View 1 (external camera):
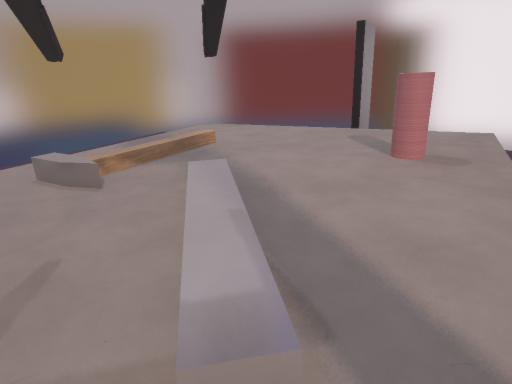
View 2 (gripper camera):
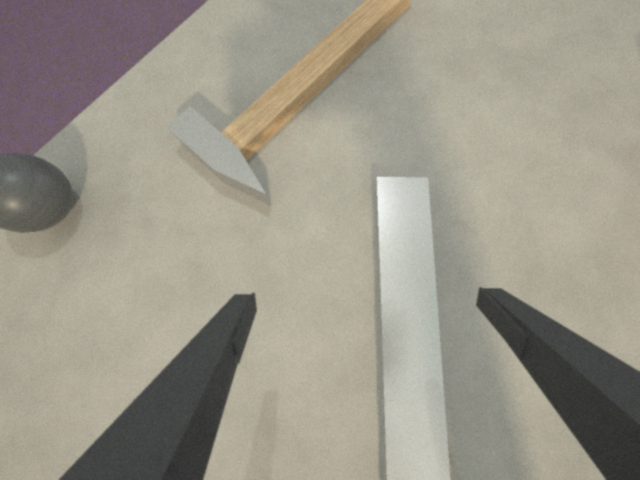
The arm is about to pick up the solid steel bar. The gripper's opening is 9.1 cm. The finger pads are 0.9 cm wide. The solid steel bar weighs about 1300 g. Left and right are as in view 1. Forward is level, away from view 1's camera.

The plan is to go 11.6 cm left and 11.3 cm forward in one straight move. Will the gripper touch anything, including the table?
No.
